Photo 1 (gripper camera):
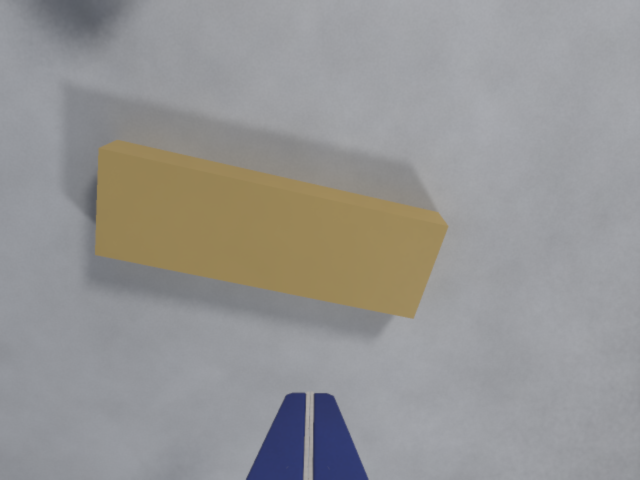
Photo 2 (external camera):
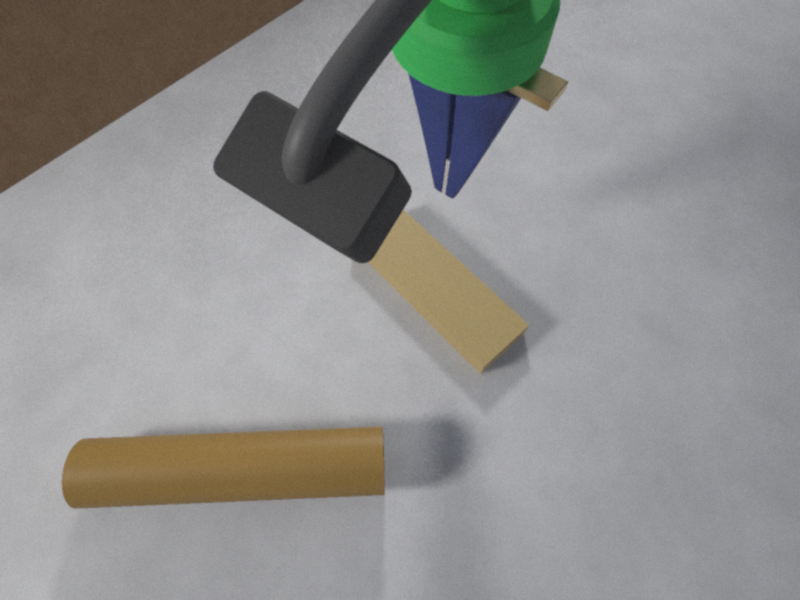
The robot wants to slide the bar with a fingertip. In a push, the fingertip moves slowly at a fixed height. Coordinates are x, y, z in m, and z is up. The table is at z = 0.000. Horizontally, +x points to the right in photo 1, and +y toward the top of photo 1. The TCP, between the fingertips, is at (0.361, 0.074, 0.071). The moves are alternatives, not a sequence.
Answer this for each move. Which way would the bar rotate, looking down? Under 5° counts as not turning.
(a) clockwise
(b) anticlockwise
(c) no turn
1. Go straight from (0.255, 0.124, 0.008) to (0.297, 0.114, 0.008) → c
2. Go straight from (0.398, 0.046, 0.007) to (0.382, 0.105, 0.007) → b
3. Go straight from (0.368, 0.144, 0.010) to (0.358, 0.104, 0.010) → a
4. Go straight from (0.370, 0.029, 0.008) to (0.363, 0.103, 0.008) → b
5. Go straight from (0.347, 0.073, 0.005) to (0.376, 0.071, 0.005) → c
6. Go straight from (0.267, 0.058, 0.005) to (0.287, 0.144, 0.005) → a
